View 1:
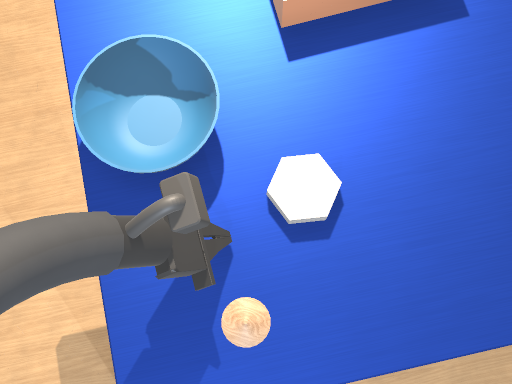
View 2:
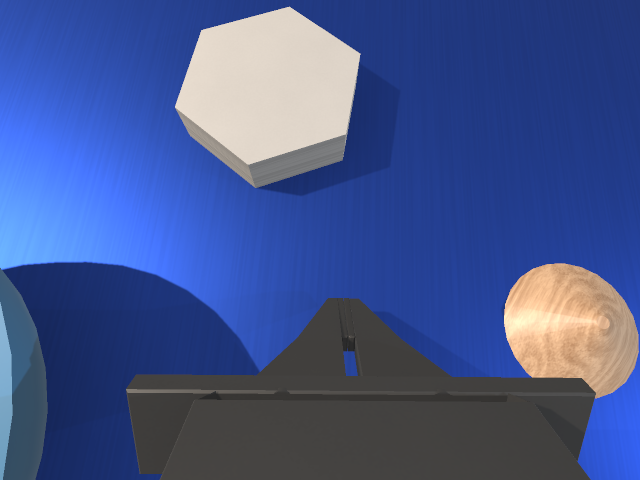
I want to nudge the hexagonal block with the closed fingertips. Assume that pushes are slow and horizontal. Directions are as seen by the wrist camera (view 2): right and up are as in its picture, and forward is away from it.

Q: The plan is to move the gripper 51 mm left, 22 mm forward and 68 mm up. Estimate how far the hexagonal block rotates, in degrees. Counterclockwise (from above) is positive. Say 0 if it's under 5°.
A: -22

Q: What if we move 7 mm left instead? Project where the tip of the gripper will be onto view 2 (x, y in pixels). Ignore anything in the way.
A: [323, 304]

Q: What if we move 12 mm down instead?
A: [342, 337]

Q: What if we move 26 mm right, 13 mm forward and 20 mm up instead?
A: [405, 249]
